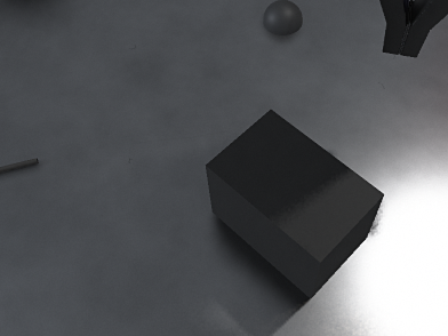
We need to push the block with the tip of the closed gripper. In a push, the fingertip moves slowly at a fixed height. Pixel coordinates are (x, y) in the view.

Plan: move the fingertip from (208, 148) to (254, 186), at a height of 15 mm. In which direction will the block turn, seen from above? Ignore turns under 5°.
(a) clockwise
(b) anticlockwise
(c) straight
c
